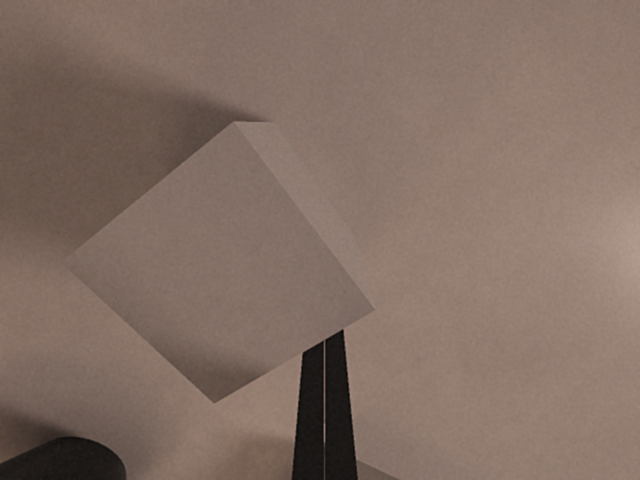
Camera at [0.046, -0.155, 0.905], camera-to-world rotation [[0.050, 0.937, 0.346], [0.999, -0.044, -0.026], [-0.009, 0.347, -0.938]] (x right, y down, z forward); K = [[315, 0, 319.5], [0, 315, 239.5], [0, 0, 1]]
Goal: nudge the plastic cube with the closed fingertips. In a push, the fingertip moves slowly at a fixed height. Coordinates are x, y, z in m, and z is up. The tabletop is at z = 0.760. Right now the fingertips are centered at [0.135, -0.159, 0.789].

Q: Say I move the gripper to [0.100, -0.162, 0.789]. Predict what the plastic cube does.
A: It slides, and turns counterclockwise by about 20° (seen from above).

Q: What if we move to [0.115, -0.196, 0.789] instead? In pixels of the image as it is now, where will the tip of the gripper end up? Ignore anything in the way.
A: [233, 301]
